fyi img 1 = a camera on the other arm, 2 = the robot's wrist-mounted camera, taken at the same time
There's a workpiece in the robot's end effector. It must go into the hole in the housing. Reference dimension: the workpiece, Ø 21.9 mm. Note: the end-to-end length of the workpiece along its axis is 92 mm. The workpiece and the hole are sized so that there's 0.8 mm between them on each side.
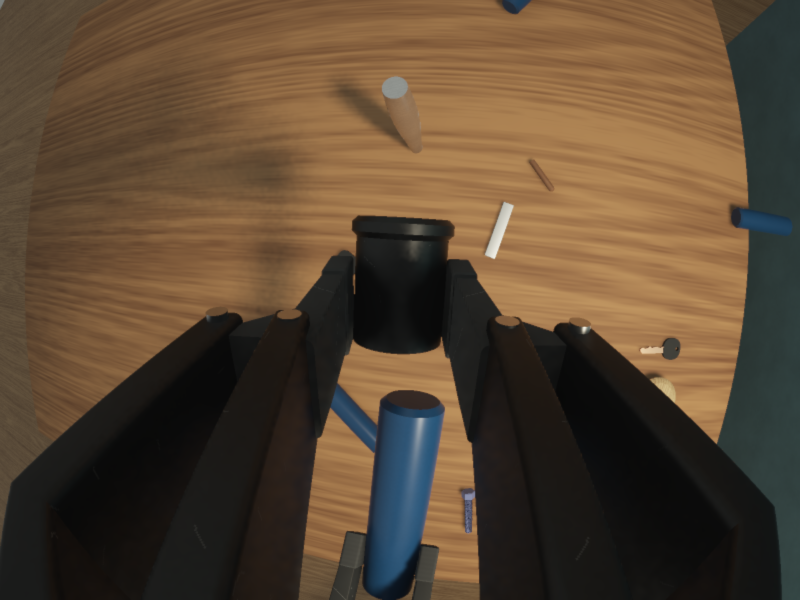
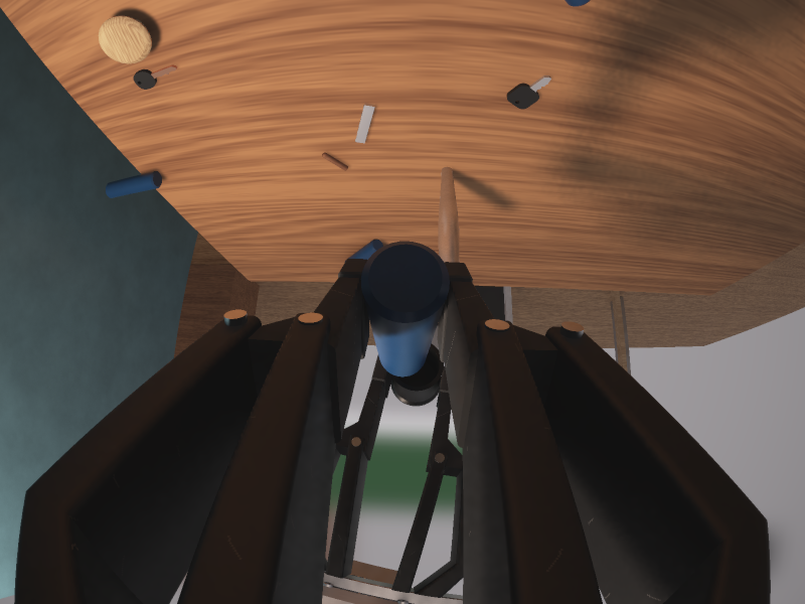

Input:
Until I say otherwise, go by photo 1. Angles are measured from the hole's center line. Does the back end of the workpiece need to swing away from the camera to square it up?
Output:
Yes
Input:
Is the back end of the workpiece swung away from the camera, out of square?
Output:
No
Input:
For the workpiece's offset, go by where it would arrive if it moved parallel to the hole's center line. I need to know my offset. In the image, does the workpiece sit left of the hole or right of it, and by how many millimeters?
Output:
Right of it, 6.6 mm
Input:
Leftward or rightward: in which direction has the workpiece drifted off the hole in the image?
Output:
Rightward
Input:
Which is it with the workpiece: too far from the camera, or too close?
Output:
Too close to the camera, 1.8 mm.
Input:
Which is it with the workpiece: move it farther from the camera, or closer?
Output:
Move it farther from the camera, 1.8 mm.
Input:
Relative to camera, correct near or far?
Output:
Far
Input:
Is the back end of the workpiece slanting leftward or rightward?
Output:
It slants leftward.
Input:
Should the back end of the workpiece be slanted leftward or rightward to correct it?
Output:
It should be slanted rightward.
